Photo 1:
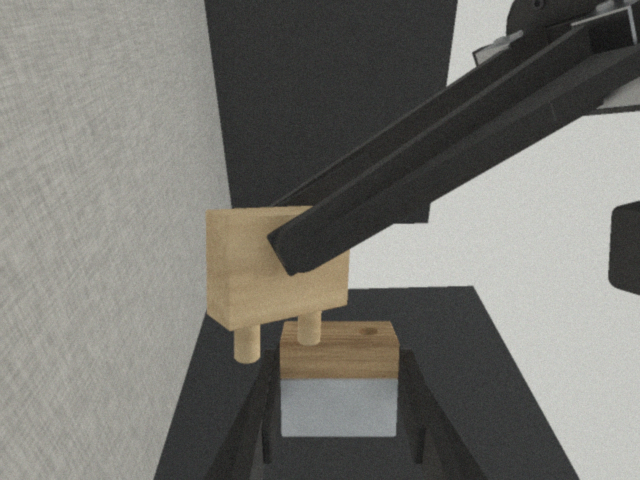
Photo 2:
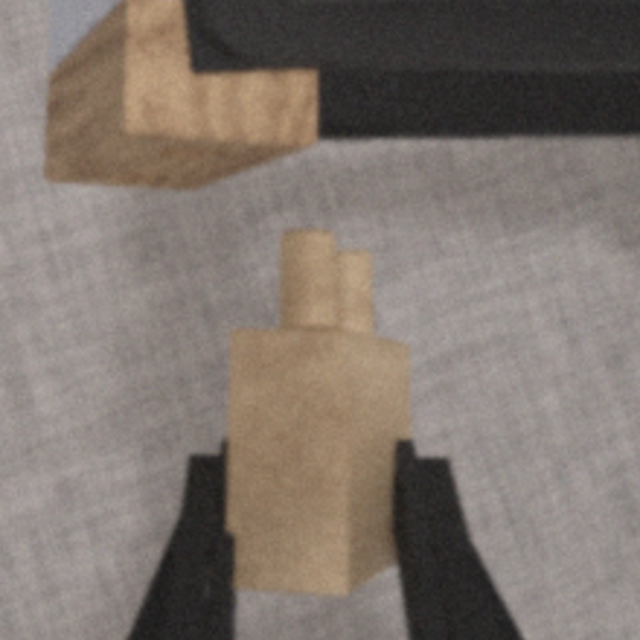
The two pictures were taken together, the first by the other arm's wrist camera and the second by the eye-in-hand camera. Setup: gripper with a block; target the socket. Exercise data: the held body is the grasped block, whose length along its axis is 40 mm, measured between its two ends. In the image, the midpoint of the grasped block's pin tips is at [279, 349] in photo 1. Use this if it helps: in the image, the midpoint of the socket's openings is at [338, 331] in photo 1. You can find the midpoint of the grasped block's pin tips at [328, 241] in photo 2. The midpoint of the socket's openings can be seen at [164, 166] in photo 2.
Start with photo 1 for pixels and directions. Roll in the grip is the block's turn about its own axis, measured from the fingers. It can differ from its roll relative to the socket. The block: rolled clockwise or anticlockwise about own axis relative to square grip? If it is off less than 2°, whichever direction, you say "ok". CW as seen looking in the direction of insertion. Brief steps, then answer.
Across its leading end, its midline runs from [236, 361] to [317, 339]
Square in the fingers, that would run from [231, 355] to [323, 344]
So it's rolled about 17° anticlockwise
So: Anticlockwise
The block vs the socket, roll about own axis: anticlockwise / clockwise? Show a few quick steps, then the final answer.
Across its leading end, its midline runs from [236, 361] to [317, 339]
Matched to the socket, that would run from [232, 348] to [326, 351]
So it's rolled about 37° anticlockwise
So: Anticlockwise
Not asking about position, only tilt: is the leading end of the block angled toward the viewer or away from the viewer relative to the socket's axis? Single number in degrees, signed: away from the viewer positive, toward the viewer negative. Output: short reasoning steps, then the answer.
Leading end at [279, 349]
30 mm back along its center line: [281, 247]
If it were straight, that would be at [277, 248]
The difference has a component of 0.1 px away from the viewer
At about 0.8 px/mm, that's 0.1 / 0.8 = 0.1 mm
Its back end leans asin(0.1 / 30) = 0° that way
So: 0
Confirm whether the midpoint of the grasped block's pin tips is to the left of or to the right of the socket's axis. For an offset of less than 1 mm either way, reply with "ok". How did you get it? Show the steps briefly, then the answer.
Leading end at [279, 349], socket at [338, 331]
Gap along the axis ≈ 5.7 mm
Pushed straight in, it lands at [279, 368]
Its miss has a component of 58.2 px to the left
Scale that way ≈ 3.11 px/mm
Offset = 58.2 / 3.11 = 18.7 mm
So: Left
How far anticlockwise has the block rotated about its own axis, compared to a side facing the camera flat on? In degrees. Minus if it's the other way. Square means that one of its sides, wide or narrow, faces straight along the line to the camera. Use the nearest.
33
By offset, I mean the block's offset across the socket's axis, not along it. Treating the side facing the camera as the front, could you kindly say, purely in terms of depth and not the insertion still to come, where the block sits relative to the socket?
In front of it
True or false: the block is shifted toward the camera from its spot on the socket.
True
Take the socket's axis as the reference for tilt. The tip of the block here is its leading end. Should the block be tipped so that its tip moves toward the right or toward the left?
Its tip should move toward the right.
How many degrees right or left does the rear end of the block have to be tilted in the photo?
2° left.
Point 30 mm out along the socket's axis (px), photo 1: [339, 247]
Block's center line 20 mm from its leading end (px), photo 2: [329, 400]
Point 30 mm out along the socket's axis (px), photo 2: [156, 451]
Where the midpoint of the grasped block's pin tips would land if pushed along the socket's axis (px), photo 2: [329, 197]
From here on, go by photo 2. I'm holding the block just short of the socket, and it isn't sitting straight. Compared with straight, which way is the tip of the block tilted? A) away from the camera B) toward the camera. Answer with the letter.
A
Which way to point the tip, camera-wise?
Toward the camera.
